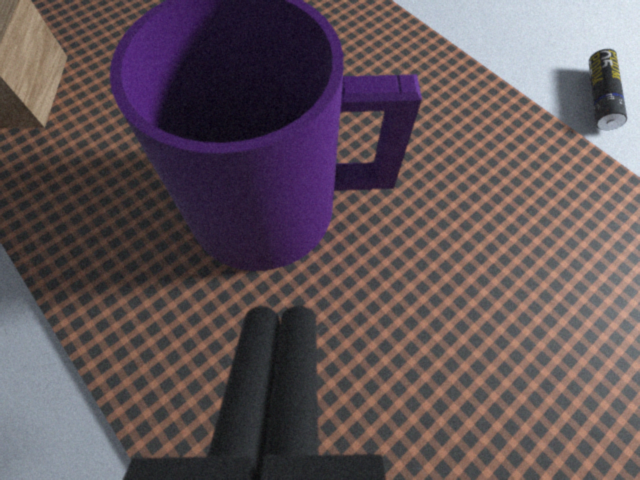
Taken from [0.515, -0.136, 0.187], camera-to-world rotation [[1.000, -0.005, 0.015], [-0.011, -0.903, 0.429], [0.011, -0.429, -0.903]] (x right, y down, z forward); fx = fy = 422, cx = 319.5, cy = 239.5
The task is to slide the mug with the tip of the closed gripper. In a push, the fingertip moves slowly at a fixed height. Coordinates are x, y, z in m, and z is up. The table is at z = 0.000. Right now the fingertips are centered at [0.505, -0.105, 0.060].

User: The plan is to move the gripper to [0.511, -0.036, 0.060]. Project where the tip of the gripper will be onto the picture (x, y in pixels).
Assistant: [304, 144]

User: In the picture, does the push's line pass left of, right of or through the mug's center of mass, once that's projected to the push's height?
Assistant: Right of it

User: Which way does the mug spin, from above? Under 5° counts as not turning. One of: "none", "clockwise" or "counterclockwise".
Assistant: counterclockwise

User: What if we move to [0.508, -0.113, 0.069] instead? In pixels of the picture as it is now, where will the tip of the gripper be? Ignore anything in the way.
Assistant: [289, 345]

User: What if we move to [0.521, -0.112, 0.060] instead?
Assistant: [334, 350]

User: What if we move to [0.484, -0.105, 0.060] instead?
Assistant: [210, 328]

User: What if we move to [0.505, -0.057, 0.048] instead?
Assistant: [288, 208]
